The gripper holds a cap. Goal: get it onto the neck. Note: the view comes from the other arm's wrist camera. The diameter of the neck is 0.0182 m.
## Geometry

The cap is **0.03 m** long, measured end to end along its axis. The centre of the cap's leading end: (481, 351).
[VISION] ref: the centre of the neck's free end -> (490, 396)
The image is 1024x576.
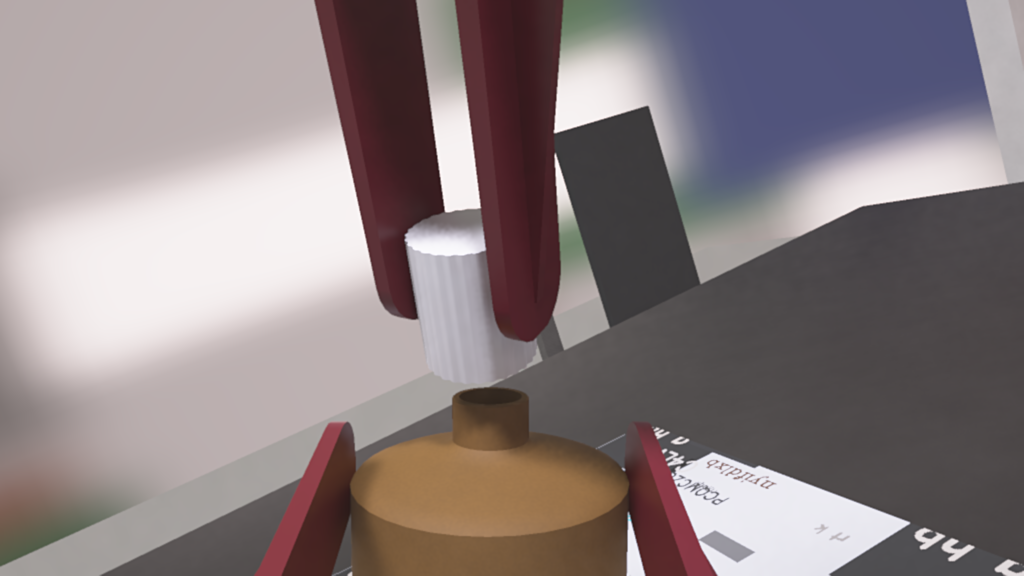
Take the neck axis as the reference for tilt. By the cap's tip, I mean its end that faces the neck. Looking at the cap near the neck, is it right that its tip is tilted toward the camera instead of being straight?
No
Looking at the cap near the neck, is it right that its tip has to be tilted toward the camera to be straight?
Yes
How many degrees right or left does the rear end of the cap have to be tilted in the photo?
6° right.
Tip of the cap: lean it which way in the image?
Left
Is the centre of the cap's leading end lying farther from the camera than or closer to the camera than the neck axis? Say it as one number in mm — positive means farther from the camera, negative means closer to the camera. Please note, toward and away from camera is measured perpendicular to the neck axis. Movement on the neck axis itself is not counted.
-5.0
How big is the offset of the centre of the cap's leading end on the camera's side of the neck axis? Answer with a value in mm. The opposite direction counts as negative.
5.0
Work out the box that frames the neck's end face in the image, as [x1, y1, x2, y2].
[452, 386, 528, 406]
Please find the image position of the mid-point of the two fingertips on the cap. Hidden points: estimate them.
(475, 320)
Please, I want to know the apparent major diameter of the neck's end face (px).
77
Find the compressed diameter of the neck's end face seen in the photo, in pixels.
20
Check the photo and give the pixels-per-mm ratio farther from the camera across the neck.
1.1
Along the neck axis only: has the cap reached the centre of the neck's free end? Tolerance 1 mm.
no
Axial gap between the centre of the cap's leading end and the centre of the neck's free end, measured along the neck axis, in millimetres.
11.6 mm
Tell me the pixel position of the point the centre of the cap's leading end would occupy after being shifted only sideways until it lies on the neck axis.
(490, 347)
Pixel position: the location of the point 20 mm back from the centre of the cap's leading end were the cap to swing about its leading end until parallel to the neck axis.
(481, 264)
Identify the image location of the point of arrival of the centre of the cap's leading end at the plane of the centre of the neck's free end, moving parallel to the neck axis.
(481, 401)
